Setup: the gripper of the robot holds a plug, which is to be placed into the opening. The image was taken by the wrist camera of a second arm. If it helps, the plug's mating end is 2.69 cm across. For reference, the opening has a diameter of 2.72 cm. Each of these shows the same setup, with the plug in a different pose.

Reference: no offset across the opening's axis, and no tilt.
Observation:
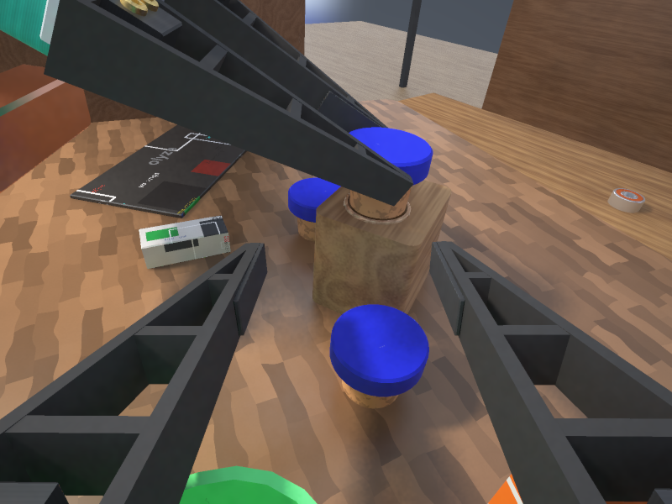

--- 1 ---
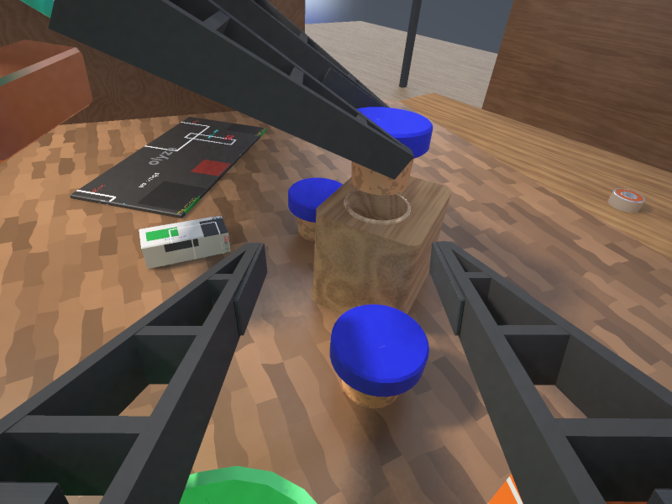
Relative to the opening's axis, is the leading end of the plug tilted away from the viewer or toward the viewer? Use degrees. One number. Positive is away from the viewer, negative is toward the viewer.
-2

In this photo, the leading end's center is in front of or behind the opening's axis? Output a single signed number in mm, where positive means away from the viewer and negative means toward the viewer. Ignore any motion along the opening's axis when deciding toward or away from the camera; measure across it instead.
6

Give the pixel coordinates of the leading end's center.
(379, 182)

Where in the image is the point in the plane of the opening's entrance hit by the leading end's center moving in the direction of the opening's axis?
(376, 196)

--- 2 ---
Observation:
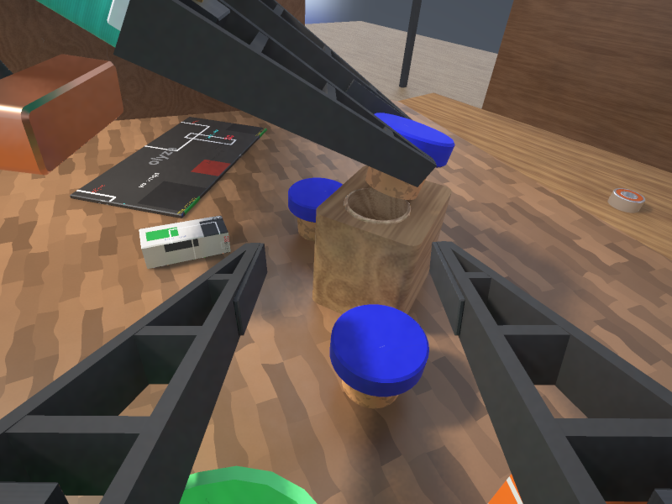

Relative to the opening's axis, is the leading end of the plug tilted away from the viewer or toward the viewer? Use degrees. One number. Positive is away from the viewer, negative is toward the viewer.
-10

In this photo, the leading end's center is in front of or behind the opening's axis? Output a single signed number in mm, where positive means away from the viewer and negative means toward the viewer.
10

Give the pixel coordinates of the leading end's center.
(391, 187)

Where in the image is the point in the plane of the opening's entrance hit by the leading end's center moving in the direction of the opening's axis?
(389, 194)

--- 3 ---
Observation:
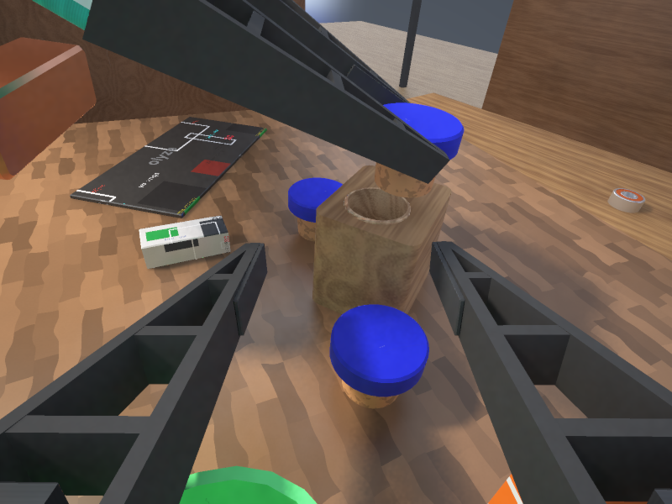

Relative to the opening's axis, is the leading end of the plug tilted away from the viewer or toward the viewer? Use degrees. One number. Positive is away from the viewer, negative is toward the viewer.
2

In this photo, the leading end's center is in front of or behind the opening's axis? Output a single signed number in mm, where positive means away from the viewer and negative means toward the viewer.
4

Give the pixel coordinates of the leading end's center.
(402, 182)

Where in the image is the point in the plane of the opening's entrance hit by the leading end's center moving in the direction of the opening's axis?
(398, 202)

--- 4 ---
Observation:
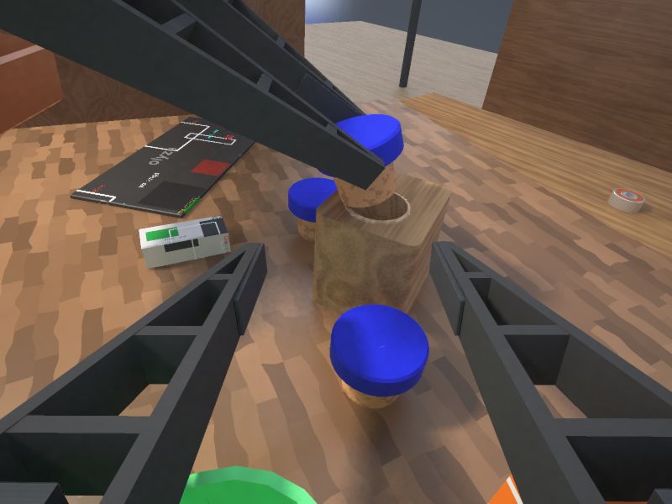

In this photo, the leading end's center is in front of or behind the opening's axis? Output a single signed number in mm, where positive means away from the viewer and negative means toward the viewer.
2

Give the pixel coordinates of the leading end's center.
(368, 191)

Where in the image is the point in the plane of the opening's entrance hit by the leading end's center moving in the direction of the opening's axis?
(366, 199)

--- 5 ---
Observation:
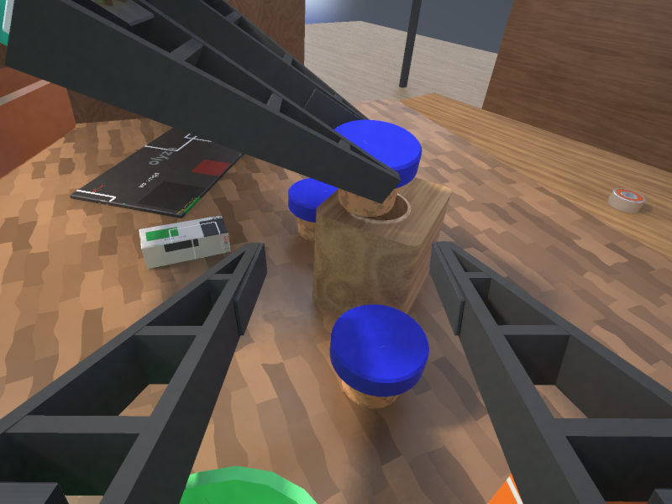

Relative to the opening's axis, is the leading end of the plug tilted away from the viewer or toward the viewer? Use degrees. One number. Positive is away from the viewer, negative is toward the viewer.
8

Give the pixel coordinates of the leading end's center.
(366, 198)

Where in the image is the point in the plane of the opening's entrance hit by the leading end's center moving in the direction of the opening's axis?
(365, 202)
